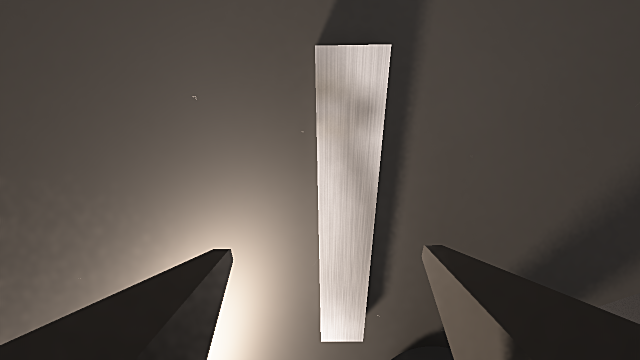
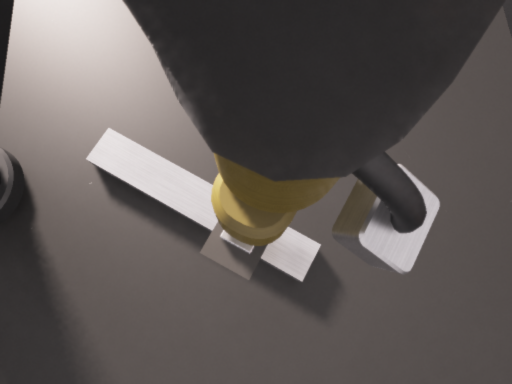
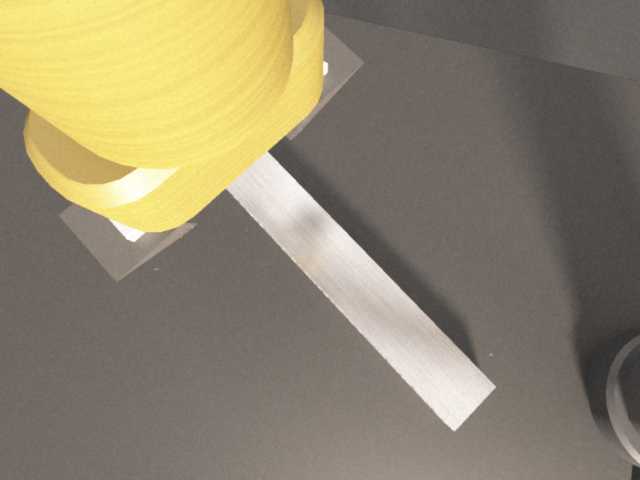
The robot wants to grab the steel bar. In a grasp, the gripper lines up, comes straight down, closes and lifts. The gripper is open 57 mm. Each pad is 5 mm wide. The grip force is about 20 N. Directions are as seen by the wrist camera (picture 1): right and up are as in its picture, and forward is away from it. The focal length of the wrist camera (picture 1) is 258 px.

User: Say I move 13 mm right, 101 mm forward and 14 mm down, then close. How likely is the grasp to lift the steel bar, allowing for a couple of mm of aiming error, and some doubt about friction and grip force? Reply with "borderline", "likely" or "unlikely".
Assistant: borderline
